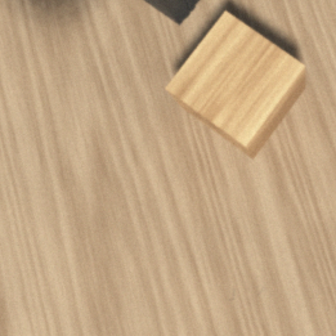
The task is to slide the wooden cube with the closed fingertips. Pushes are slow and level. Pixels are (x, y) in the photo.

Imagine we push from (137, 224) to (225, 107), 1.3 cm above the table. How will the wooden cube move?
It slides along with almost no turn.

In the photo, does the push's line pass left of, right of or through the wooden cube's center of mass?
Through it

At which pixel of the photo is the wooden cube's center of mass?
(240, 88)

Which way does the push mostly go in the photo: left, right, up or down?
up
